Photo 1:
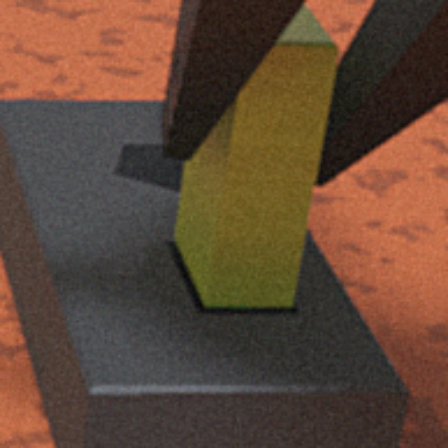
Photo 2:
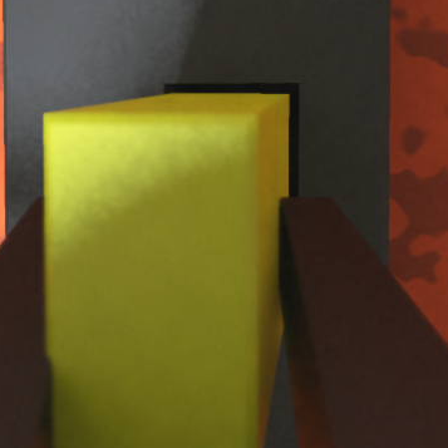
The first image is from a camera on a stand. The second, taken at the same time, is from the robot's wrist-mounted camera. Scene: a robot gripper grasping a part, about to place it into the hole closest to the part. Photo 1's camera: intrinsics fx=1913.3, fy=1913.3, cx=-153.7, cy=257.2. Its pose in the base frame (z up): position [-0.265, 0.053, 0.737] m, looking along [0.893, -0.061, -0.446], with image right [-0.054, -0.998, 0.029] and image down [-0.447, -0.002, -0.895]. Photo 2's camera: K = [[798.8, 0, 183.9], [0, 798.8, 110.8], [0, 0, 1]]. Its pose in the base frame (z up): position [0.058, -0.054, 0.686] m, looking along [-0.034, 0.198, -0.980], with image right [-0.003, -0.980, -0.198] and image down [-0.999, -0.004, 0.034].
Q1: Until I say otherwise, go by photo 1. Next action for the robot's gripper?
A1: It's lined up and straight, so slide it straight in.
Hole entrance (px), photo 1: (230, 276)
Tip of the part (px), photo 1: (230, 273)
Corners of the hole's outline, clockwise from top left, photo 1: (164, 241), (259, 241), (300, 314), (198, 314)
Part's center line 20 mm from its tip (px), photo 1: (247, 174)
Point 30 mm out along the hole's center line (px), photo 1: (250, 124)
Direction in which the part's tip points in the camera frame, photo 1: [-0.05, 0.89, 0.46]
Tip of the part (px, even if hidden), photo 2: (229, 193)
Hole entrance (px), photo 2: (230, 192)
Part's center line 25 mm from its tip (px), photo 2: (201, 230)
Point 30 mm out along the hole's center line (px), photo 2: (187, 232)
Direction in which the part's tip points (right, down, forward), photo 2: [0.17, -0.05, 0.98]
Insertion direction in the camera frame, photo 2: [0.20, -0.03, 0.98]
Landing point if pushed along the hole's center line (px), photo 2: (230, 192)
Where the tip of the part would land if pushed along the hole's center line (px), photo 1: (230, 276)
